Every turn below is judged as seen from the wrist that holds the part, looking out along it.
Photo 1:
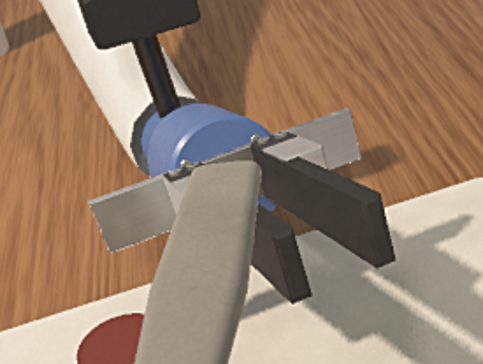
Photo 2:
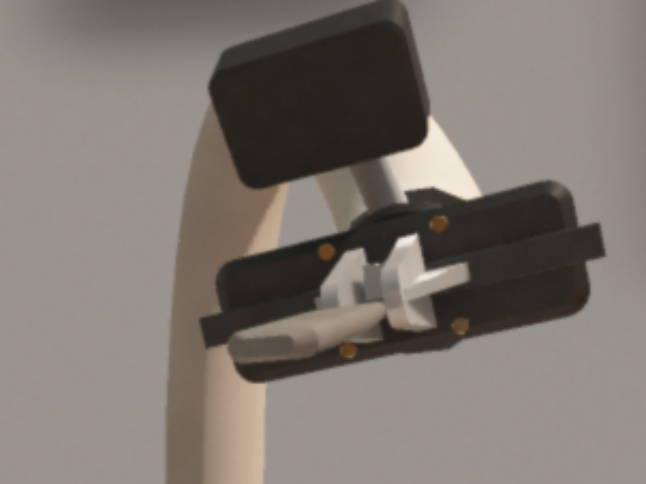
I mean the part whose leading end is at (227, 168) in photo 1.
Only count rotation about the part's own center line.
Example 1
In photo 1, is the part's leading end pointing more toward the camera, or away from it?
away
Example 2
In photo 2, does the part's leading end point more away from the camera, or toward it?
toward
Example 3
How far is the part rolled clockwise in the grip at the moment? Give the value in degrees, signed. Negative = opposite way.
-7
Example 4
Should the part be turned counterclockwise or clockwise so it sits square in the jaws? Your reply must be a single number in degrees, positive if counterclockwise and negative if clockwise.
-7
